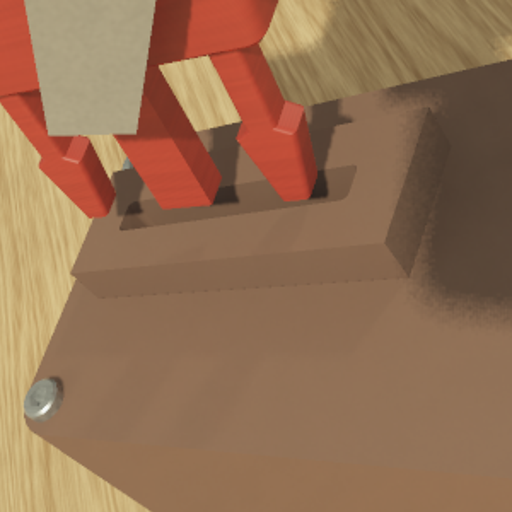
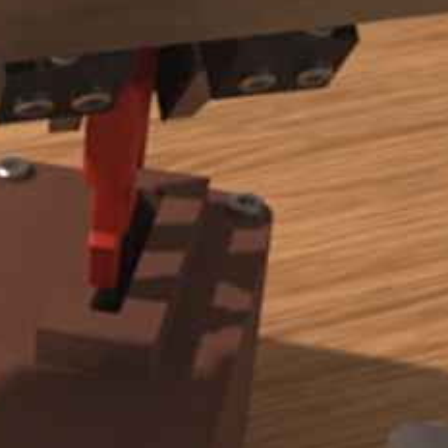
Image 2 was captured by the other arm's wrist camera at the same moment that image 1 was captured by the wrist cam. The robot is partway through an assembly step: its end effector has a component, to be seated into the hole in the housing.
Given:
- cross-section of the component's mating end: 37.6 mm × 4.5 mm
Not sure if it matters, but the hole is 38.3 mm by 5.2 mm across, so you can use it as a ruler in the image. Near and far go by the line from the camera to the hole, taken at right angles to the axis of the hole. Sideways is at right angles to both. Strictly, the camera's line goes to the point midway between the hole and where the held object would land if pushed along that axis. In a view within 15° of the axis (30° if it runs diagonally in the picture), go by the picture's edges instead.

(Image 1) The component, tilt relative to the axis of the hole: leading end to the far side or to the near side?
far side
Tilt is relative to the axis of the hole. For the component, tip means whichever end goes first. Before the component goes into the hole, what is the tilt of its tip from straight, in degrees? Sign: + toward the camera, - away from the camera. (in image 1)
-5°
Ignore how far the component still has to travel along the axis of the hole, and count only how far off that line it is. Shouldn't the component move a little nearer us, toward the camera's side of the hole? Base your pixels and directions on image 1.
No
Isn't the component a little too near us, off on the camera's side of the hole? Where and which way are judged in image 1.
Yes
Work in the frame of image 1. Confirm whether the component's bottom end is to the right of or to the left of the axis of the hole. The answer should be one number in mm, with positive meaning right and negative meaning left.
-3
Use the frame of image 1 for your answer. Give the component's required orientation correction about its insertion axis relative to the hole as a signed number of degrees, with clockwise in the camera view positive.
4°
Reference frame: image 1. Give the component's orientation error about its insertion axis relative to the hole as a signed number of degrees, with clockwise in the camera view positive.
-4°
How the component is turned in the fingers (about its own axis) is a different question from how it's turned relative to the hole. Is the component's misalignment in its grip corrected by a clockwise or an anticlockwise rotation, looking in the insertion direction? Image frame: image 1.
Anticlockwise
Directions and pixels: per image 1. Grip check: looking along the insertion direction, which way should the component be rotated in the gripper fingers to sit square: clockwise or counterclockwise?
Counterclockwise
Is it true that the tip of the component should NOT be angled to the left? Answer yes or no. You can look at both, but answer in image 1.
yes
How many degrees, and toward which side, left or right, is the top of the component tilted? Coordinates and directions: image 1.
7 degrees, right
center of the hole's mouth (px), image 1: (225, 201)
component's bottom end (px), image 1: (193, 196)
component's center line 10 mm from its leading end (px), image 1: (160, 143)
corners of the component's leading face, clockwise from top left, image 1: (96, 193), (319, 169), (309, 199), (86, 218)
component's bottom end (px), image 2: (117, 218)
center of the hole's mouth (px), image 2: (128, 247)
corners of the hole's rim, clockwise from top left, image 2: (137, 186), (165, 191), (119, 315), (87, 309)
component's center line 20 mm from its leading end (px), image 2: (124, 127)
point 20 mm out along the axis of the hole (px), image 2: (135, 147)
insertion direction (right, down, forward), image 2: [0.01, 0.81, 0.59]
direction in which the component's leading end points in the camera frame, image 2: [0.02, 0.71, 0.71]
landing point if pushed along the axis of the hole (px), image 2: (115, 241)
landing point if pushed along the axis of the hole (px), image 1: (212, 217)
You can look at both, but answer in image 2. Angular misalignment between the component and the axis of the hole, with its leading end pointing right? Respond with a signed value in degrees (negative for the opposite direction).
-1
